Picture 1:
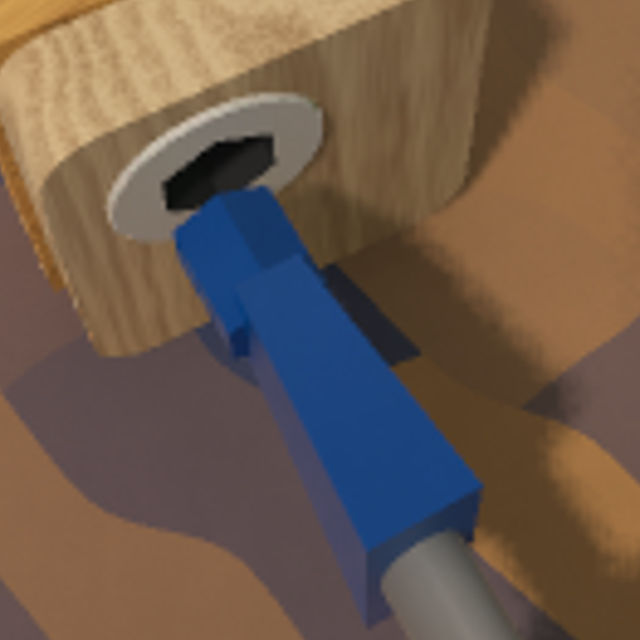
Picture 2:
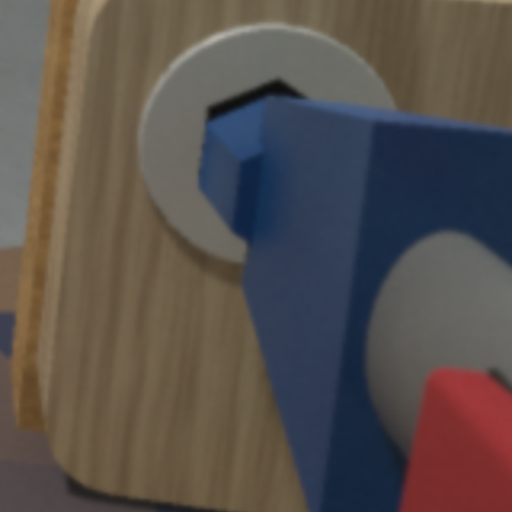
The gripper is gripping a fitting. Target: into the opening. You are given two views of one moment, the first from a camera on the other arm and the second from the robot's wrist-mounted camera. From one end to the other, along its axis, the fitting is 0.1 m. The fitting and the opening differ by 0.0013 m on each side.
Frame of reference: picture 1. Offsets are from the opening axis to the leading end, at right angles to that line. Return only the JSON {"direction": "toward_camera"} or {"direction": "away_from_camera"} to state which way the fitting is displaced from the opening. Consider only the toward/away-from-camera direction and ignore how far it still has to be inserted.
{"direction": "toward_camera"}
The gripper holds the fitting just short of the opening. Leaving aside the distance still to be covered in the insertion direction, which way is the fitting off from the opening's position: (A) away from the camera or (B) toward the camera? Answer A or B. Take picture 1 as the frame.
B
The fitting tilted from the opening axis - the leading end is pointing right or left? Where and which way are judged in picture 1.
Left
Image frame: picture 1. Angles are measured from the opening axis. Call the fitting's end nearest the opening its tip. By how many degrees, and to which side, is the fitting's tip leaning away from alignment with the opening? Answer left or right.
2 degrees, left
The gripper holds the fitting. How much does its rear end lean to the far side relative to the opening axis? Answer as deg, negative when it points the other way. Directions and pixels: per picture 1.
-1
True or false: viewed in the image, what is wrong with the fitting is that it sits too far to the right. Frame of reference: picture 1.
False
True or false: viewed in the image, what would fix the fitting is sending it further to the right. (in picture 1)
True
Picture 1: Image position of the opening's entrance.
(219, 174)
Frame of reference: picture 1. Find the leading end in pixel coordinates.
(221, 220)
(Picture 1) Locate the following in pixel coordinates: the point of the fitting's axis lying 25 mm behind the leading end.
(299, 354)
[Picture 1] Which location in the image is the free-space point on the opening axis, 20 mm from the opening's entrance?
(276, 279)
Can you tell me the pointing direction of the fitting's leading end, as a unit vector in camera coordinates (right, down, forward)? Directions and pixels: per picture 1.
[-0.48, -0.73, 0.48]
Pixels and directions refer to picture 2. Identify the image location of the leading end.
(258, 159)
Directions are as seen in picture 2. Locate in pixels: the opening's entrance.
(268, 149)
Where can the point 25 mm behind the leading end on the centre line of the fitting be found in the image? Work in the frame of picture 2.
(317, 219)
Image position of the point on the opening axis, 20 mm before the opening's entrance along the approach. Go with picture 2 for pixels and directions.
(306, 196)
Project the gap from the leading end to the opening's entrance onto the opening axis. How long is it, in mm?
8 mm
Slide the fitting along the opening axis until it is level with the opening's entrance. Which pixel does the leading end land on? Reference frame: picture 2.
(246, 143)
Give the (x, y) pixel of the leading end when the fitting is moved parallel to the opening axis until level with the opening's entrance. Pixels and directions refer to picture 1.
(200, 181)
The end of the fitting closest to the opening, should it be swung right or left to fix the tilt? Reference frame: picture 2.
It should be swung right.
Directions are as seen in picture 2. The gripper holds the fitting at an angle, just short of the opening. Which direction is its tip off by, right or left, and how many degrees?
Left, 2 degrees
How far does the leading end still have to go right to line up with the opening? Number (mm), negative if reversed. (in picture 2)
+3
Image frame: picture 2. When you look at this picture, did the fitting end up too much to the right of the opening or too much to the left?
left
